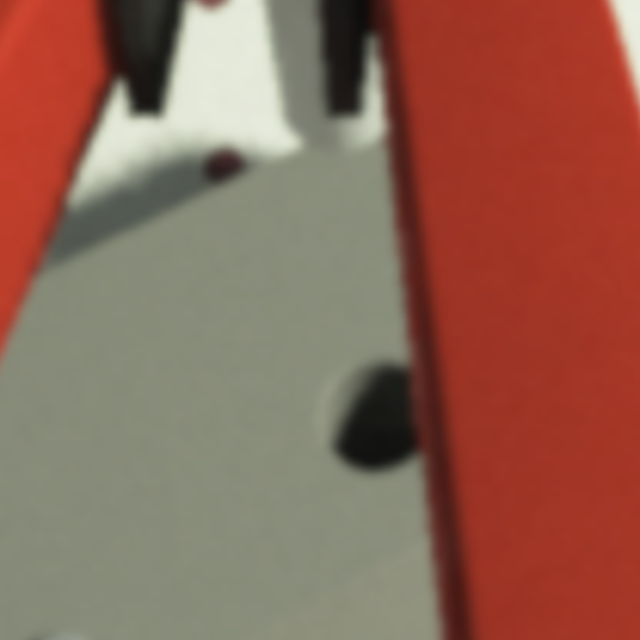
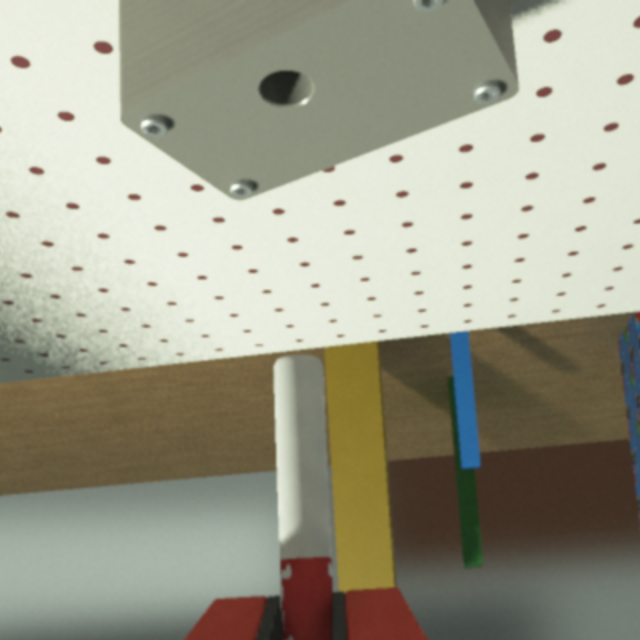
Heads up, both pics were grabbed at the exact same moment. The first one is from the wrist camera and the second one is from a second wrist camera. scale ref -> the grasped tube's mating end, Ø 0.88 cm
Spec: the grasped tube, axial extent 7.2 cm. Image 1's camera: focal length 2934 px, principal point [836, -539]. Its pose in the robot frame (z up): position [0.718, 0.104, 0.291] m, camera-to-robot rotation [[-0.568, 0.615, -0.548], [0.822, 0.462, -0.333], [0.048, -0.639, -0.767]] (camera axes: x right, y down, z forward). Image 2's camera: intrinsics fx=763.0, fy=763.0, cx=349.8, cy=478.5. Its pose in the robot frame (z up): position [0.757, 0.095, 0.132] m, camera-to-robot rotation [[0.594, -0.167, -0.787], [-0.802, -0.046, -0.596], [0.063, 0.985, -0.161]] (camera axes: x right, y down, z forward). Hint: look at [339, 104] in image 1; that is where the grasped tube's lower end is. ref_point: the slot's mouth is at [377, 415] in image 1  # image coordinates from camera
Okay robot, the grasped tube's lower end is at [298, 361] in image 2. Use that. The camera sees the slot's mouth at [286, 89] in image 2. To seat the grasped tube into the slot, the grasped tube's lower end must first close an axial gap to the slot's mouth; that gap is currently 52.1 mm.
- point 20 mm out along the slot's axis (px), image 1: [360, 319]
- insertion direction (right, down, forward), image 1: [-0.05, 0.64, 0.77]
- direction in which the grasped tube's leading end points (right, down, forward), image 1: [-0.06, 0.65, 0.76]
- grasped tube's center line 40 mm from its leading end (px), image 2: [306, 586]
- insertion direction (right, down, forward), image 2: [-0.06, -0.98, 0.16]
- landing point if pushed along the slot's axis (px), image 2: [284, 99]
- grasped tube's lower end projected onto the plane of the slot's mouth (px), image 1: [387, 383]
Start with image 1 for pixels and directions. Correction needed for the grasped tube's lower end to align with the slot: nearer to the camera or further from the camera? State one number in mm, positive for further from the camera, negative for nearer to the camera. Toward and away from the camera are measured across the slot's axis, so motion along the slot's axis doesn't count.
-2.6
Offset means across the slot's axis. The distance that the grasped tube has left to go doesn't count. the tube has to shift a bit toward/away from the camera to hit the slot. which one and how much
toward, 2.6 mm
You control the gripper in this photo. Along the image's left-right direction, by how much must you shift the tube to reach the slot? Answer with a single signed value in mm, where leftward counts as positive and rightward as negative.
+1.3 mm
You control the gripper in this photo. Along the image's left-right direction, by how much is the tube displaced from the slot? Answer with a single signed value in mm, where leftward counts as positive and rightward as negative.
-1.3 mm
